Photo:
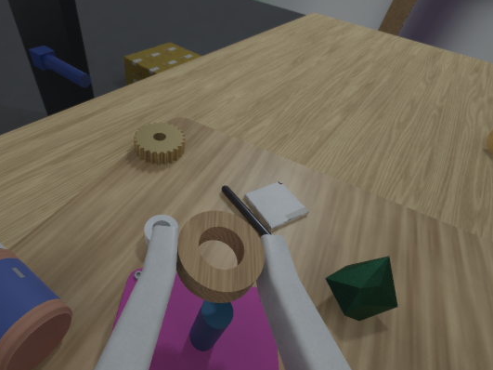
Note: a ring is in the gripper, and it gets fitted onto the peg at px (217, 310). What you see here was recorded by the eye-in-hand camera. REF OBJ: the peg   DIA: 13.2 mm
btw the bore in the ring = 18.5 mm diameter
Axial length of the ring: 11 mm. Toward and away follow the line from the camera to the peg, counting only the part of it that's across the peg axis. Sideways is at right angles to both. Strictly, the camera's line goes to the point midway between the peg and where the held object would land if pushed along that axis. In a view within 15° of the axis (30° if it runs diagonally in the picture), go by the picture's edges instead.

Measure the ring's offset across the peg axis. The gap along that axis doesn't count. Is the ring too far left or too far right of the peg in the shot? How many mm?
Left, 10 mm
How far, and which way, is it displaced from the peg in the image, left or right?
10 mm left
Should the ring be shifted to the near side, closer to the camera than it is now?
Yes
